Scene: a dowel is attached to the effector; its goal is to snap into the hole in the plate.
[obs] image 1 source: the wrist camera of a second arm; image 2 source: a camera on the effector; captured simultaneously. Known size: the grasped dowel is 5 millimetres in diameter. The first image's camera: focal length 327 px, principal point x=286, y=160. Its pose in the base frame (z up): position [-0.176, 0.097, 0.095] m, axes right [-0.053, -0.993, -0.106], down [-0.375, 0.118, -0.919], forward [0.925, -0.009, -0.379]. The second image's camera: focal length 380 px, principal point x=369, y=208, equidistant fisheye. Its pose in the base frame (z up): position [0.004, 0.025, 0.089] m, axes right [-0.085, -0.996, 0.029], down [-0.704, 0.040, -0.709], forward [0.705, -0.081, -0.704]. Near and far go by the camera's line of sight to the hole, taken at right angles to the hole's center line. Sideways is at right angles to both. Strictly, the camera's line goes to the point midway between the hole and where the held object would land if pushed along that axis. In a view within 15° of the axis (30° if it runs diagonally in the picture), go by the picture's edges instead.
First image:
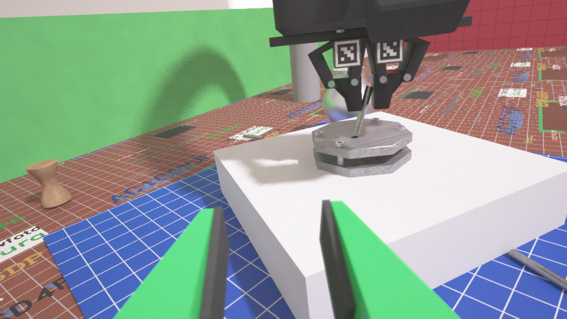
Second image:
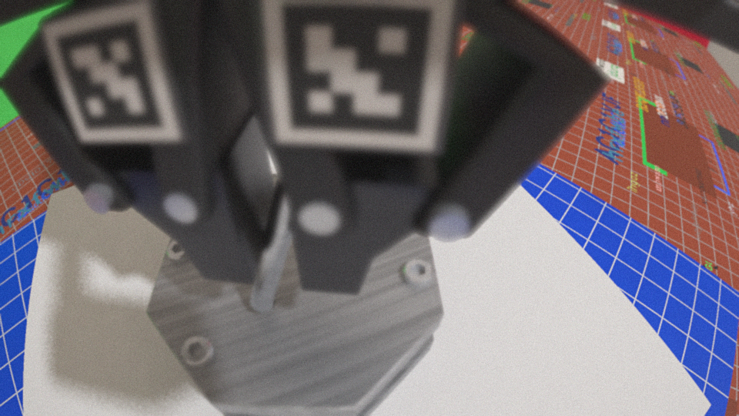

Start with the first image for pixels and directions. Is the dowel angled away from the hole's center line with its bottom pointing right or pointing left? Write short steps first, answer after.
Bottom at x=356, y=133
30 mm back along its center line: x=368, y=92
If it were straight, that would be at x=355, y=91
The difference has a component of 13.2 px right
At about 1.48 px/mm, that's 13.2 / 1.48 = 8.9 mm
Its rear end leans asin(8.9 / 30) = 17° that way, so its bottom points left
So: left
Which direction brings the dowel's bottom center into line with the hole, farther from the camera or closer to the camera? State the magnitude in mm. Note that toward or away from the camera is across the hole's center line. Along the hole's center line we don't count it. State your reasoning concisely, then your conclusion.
The first image: bottom at x=356, y=133, hole at x=354, y=137
The second image: bottom at x=261, y=302, hole at x=263, y=301
Let g be the gap along the axis, d the offset away from the first image's camera, and s the offset to the right in the first image
s ≈ 1.1 mm
In the first image it looks 2.7 mm out along the axis: 0.95 g + 0.33 d = 2.7
In the second image it looks -0.4 mm across the axis (right is positive): 0.58 d + 0.81 s = -0.4
Solving: g = 3.6 mm, d = -2.2 mm
So: farther, 2.2 mm
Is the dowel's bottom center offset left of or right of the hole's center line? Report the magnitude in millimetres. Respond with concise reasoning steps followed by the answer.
Bottom at x=356, y=133, hole at x=354, y=137
Gap along the axis ≈ 3.5 mm
Pushed straight in, it lands at x=356, y=137
Its miss has a component of 1.5 px right
Scale that way ≈ 1.4 px/mm
Offset = 1.5 / 1.4 = 1.1 mm
So: right, 1.1 mm
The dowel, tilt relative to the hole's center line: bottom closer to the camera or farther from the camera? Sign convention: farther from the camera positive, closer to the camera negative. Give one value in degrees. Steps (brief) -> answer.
If it were straight, the dowel would be seen about 72° from end-on
It's seen about 80° from end-on
Its rear end leans 80 - 72 = 8° farther from the camera, so its bottom points closer to the camera
So: -8
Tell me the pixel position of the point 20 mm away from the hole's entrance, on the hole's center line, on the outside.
x=354, y=110
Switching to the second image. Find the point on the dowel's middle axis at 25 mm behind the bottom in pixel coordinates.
x=282, y=220
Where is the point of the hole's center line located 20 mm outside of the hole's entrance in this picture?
x=243, y=245
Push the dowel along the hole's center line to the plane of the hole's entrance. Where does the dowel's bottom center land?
x=264, y=310
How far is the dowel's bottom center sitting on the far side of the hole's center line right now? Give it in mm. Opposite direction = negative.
-2.4
